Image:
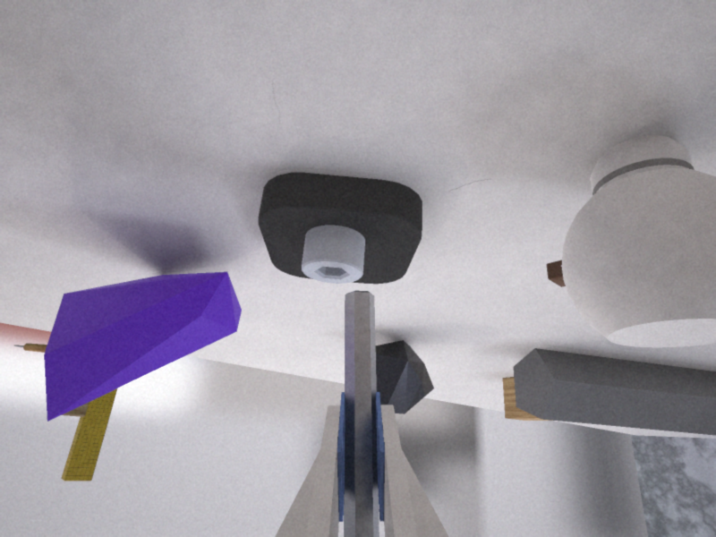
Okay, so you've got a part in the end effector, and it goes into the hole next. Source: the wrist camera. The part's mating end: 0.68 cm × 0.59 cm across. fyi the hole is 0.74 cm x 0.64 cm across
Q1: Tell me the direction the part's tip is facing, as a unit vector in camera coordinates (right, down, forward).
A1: [-0.01, -0.95, 0.32]

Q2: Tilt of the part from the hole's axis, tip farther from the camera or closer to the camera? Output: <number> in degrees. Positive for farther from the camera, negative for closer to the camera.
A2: -3

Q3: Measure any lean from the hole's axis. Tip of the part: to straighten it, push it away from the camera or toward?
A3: Away

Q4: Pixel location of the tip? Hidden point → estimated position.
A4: [359, 293]

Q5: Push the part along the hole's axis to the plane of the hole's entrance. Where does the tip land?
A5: [361, 267]

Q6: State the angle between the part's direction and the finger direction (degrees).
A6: 56°

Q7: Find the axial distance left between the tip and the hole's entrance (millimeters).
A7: 7 mm

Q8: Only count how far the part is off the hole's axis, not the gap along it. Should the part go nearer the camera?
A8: No

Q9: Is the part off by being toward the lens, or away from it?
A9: Toward the lens, 5 mm.

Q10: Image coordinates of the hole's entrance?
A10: [332, 273]

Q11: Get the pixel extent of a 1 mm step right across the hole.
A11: 4.1

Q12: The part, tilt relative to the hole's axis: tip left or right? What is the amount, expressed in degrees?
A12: Left, 5°
